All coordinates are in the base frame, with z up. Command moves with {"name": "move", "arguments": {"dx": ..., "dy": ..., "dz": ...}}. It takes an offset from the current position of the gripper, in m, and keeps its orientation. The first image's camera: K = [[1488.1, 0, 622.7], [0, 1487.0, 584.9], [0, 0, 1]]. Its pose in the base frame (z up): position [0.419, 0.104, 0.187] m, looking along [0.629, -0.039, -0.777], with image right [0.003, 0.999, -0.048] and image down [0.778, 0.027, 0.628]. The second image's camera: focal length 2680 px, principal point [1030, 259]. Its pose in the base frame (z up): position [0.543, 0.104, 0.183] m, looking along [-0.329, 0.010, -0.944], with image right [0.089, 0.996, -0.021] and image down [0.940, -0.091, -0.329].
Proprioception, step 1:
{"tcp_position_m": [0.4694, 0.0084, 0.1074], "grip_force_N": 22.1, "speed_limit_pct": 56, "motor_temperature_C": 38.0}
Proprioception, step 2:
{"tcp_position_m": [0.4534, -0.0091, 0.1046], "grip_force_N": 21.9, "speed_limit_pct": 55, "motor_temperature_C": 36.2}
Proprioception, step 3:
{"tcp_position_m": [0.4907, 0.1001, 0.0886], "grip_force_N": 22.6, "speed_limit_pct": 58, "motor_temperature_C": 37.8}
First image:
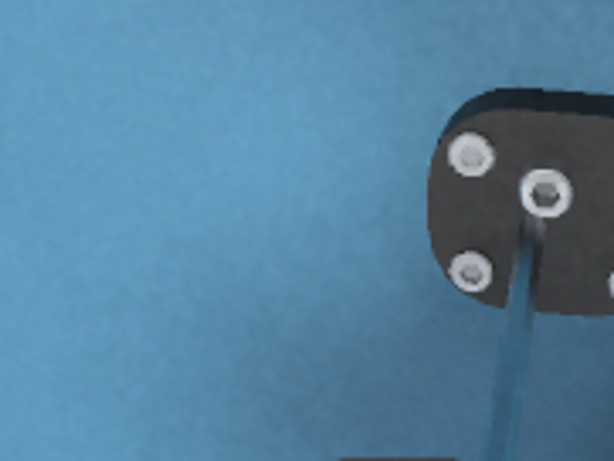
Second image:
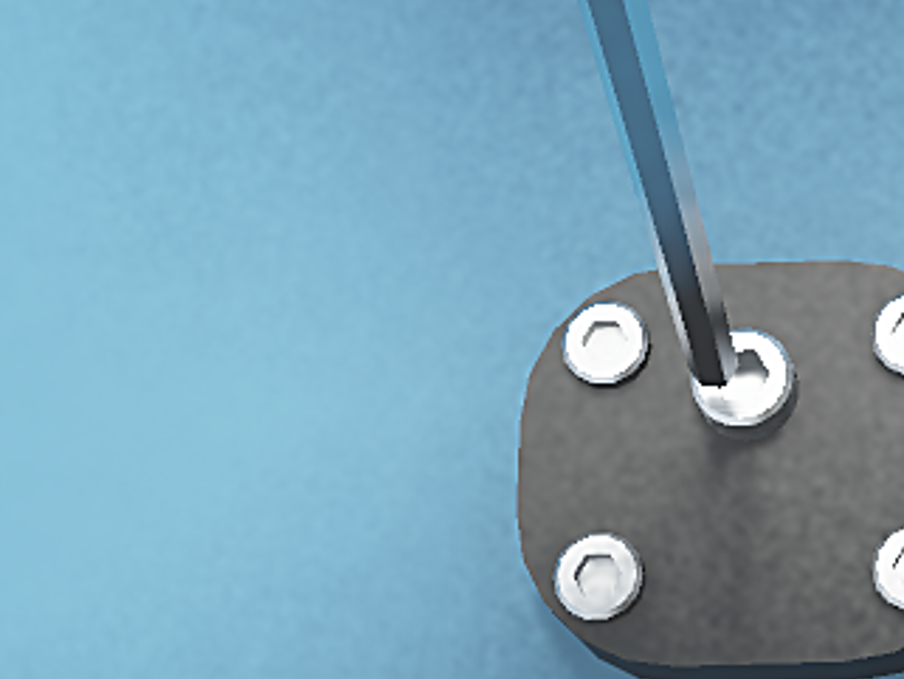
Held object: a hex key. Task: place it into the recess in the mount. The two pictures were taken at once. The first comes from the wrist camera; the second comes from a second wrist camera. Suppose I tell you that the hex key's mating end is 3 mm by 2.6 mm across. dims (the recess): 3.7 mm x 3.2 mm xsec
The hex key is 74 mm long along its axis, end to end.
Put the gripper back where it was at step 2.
{"name": "move", "arguments": {"dx": -0.0373, "dy": -0.1092, "dz": 0.0160}}
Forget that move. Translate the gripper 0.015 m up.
{"name": "move", "arguments": {"dx": 0.0000, "dy": 0.0000, "dz": 0.0150}}
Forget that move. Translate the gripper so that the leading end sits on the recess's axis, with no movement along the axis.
{"name": "move", "arguments": {"dx": -0.0011, "dy": 0.0010, "dz": 0.0000}}
